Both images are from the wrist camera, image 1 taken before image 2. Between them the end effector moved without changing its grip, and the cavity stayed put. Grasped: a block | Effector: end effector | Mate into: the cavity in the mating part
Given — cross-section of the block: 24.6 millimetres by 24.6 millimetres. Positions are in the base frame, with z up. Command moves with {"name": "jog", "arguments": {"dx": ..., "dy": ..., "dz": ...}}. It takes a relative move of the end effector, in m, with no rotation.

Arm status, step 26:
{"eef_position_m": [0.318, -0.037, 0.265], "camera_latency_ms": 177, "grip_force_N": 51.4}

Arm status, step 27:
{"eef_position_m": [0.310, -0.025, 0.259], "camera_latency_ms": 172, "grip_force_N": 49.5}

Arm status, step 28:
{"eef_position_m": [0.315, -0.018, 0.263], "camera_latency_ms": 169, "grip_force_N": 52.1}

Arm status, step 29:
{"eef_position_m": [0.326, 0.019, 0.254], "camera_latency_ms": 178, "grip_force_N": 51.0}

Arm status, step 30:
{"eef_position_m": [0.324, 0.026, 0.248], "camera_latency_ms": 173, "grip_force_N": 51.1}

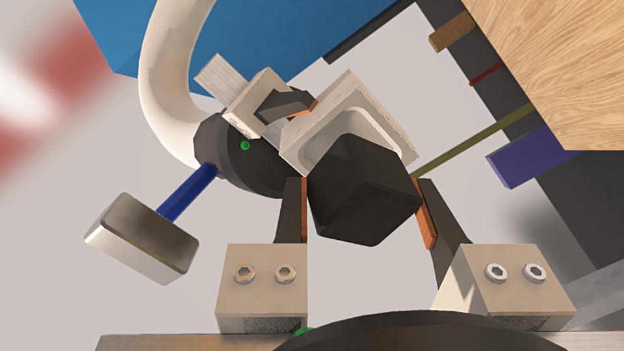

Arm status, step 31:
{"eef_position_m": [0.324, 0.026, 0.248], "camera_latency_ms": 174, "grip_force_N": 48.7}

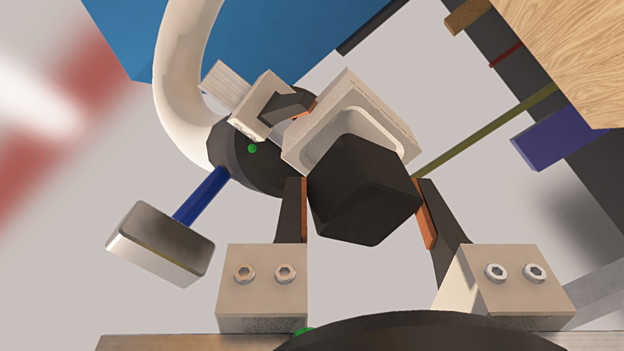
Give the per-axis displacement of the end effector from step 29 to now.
[-0.002, 0.007, -0.006]
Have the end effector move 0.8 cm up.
{"name": "jog", "arguments": {"dx": 0.000, "dy": 0.000, "dz": 0.008}}
